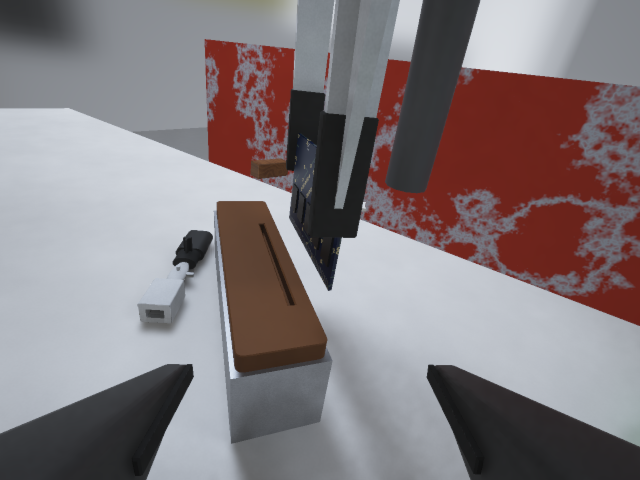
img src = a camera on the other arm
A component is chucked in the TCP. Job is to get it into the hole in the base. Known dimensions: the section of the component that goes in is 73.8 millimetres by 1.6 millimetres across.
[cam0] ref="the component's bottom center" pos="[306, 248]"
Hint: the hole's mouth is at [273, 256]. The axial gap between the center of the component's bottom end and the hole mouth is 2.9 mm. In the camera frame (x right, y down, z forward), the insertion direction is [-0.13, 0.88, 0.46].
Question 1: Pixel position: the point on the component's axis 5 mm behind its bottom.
[307, 239]
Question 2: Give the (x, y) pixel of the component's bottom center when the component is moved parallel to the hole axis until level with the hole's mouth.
[305, 252]
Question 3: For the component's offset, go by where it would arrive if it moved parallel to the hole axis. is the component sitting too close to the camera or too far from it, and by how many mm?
too far from the camera, 6.4 mm
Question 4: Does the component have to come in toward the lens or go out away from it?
in
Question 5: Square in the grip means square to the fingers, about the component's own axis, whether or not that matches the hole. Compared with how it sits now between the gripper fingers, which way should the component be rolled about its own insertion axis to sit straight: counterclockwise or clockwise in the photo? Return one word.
clockwise
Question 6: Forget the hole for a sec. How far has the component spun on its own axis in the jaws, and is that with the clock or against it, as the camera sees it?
7 degrees against the clock
